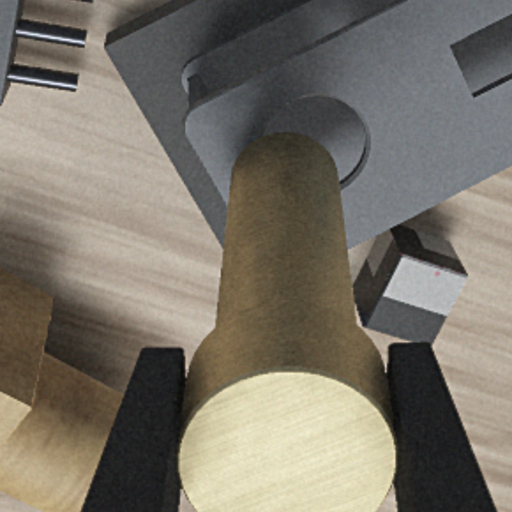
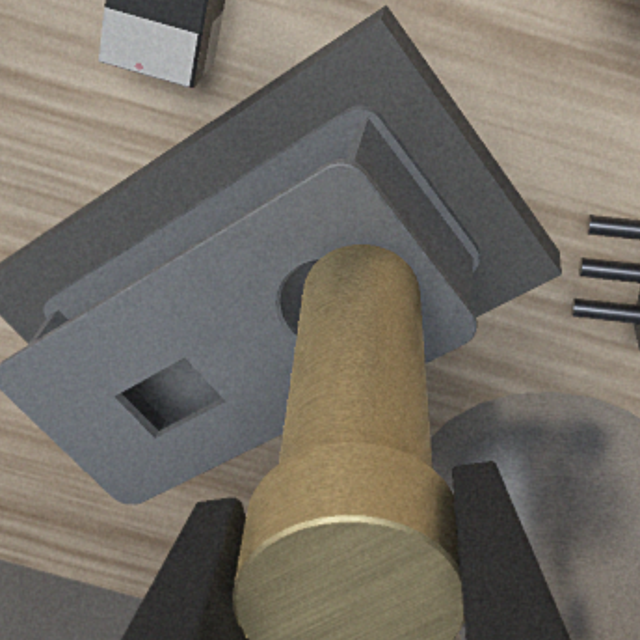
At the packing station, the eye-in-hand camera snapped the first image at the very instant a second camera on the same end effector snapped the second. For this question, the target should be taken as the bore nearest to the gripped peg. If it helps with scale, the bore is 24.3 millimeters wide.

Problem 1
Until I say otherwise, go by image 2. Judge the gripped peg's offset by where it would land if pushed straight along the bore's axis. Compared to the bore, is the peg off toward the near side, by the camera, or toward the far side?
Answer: Toward the near side, 8 mm.
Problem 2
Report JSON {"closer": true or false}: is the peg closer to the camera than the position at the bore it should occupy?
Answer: {"closer": true}
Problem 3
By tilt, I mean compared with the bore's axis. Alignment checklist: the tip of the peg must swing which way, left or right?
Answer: right
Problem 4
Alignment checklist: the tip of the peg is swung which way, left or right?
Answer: left
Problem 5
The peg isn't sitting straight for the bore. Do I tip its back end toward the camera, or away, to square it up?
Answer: Away
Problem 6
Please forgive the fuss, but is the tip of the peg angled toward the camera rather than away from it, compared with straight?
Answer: No
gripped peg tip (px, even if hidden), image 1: [284, 177]
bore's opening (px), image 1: [315, 146]
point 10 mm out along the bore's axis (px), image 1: [322, 168]
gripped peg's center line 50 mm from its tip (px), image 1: [286, 328]
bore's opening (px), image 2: [335, 309]
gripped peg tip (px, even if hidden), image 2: [362, 291]
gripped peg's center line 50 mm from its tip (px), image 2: [355, 459]
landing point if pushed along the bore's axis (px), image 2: [363, 284]
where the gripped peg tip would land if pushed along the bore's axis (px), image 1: [283, 172]
